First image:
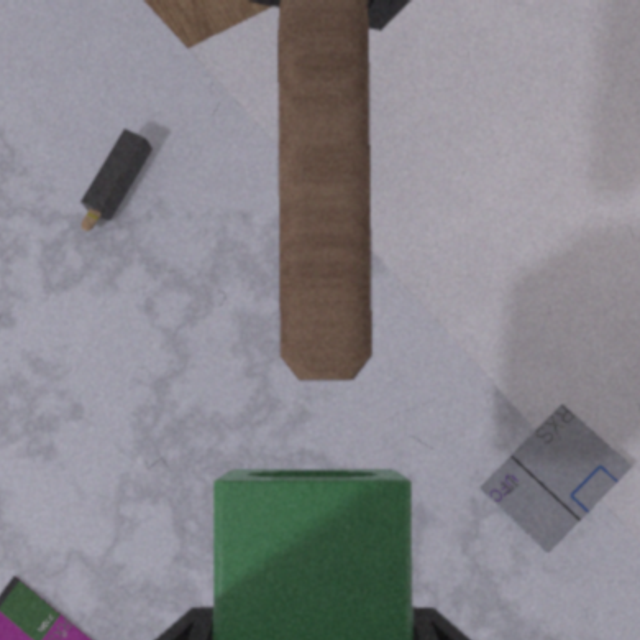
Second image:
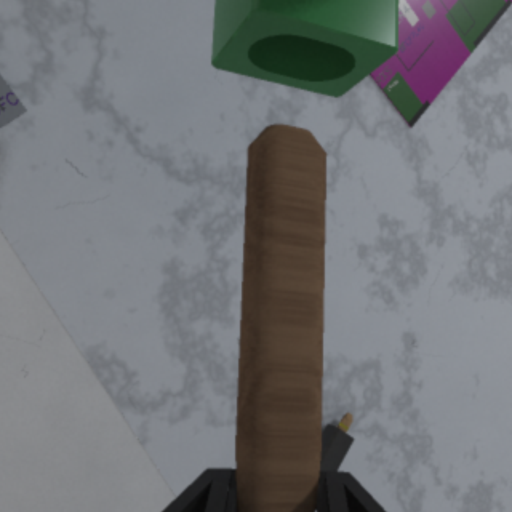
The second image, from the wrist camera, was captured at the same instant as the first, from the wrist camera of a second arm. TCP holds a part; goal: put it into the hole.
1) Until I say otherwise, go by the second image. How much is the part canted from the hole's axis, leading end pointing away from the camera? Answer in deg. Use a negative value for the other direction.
+0.3
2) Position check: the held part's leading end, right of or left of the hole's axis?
Left
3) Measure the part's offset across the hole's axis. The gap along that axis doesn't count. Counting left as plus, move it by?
-2 mm
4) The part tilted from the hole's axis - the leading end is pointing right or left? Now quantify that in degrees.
Left, 0.5°
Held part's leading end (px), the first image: (326, 380)
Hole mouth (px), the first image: (312, 474)
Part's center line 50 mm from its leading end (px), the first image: (323, 80)
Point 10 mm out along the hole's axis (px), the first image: (312, 413)
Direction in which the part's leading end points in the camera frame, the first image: [0.01, 1.00, -0.02]
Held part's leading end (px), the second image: (288, 132)
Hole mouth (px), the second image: (302, 59)
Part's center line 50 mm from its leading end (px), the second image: (280, 400)
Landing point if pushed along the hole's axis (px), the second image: (291, 56)
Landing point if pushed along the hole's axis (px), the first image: (326, 474)
